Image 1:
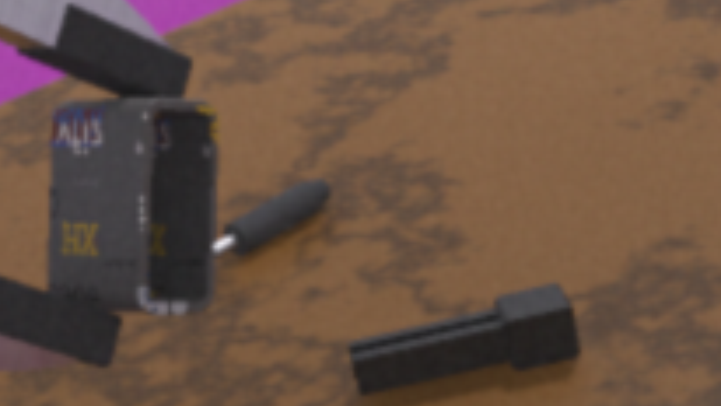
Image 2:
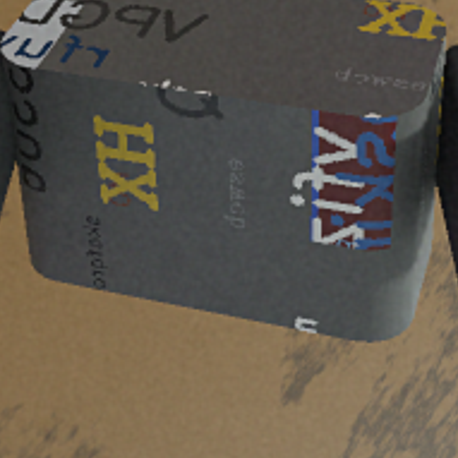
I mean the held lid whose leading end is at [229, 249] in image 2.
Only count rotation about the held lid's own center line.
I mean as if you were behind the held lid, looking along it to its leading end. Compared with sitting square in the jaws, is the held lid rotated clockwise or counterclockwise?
clockwise
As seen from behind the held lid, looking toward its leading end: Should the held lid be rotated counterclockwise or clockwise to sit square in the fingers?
counterclockwise
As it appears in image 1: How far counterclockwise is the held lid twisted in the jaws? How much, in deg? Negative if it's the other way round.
16
